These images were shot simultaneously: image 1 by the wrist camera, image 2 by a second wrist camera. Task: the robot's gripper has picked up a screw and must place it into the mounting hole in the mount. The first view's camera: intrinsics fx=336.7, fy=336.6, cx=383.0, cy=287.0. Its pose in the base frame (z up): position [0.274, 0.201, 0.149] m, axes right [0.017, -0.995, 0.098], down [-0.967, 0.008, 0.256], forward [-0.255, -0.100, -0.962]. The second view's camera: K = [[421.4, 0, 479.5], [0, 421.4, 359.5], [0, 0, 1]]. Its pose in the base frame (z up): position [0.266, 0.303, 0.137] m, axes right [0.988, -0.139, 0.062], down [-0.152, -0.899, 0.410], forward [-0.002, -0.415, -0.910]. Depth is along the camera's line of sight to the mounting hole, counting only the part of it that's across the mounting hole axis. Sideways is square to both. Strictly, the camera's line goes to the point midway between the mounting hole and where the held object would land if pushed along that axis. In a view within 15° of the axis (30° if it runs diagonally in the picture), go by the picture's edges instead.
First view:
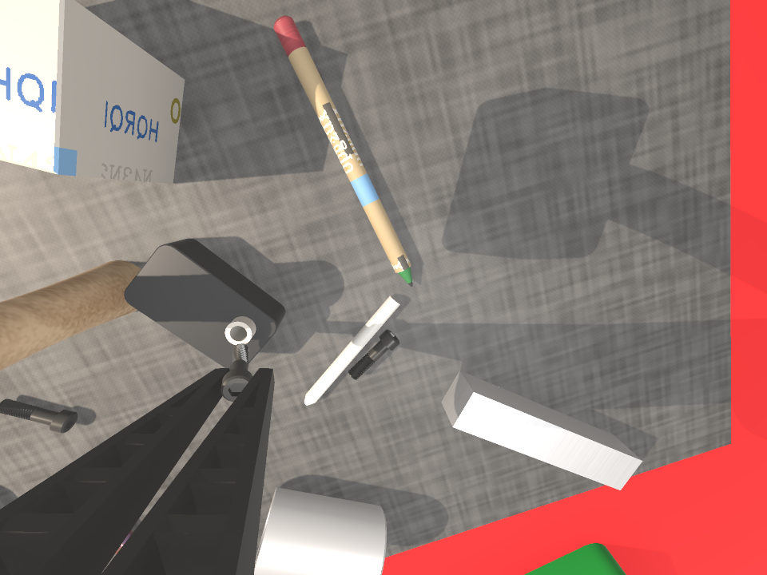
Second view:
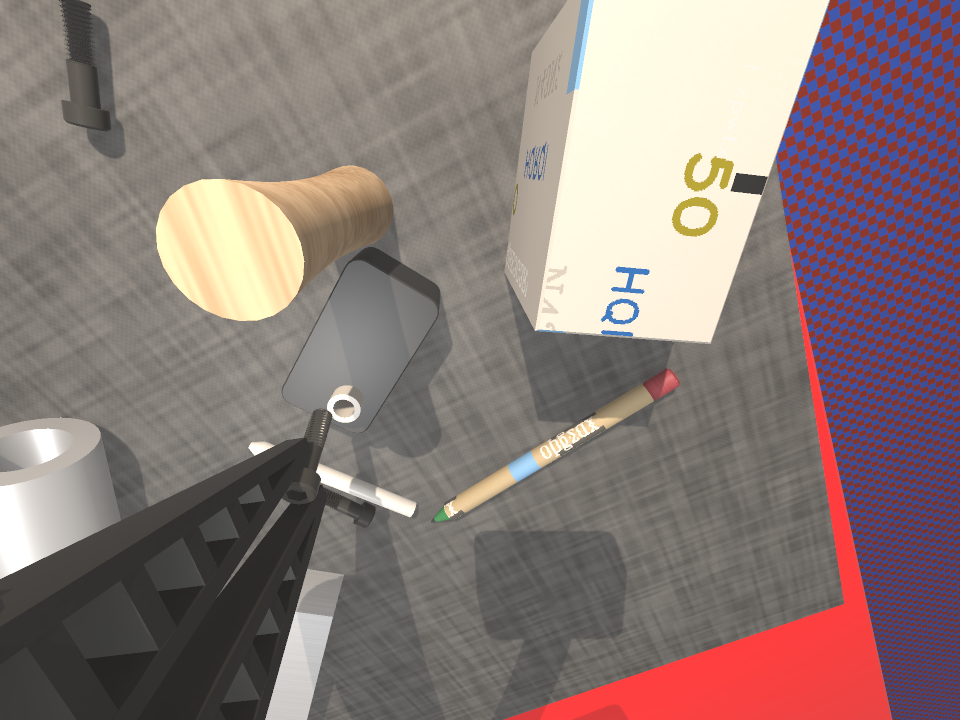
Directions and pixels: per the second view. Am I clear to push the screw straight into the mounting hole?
No. Tilt the screw's tail end 7.0 deg left and 12.7 deg to the near side, pivoting on its tip. Move the screw 5 mm right and 4 mm to the near side. Then push it straight in.
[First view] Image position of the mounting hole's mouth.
(238, 333)
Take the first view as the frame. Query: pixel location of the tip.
(240, 350)
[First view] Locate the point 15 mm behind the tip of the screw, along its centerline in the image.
(239, 369)
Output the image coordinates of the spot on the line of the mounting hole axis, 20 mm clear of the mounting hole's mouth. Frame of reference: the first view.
(218, 357)
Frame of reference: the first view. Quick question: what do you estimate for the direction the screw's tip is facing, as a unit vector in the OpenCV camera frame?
[-0.34, -0.28, 0.90]
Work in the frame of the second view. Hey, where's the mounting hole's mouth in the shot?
(343, 408)
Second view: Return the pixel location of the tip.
(322, 414)
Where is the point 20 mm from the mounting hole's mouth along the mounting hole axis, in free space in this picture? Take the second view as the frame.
(325, 448)
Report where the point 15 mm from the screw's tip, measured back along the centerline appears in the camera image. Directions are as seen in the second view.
(309, 455)
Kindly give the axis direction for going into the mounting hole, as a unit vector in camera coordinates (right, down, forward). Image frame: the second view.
[-0.06, -0.41, 0.91]
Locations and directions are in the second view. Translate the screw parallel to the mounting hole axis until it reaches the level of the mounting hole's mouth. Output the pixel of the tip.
(323, 413)
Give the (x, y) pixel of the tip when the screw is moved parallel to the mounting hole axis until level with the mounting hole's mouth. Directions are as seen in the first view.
(241, 349)
